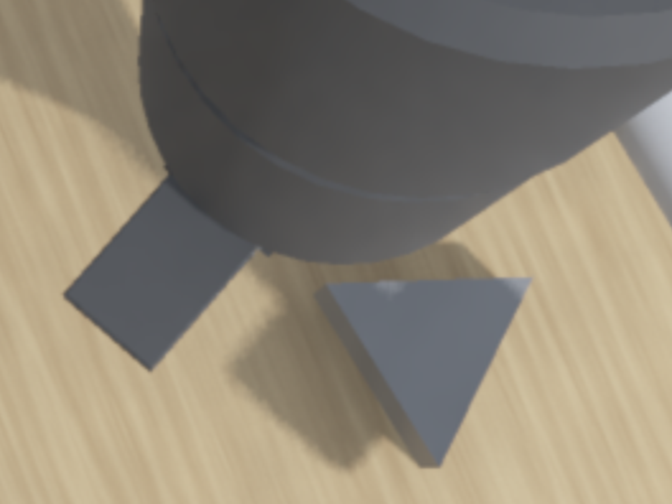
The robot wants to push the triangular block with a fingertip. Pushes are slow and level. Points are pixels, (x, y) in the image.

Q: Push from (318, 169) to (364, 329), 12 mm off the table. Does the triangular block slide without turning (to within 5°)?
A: No.
